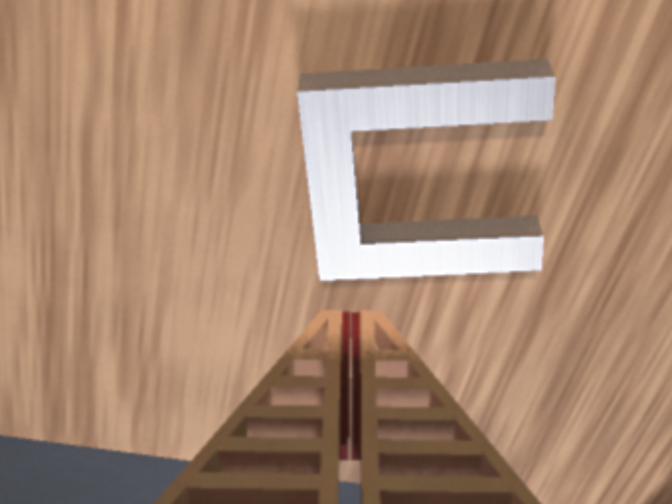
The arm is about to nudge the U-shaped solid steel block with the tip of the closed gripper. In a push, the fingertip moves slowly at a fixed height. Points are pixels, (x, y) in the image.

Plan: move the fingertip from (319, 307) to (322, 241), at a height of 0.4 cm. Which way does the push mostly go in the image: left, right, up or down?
up

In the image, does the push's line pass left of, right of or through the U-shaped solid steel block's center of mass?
Left of it

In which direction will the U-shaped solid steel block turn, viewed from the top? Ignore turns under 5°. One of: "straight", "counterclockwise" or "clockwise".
clockwise
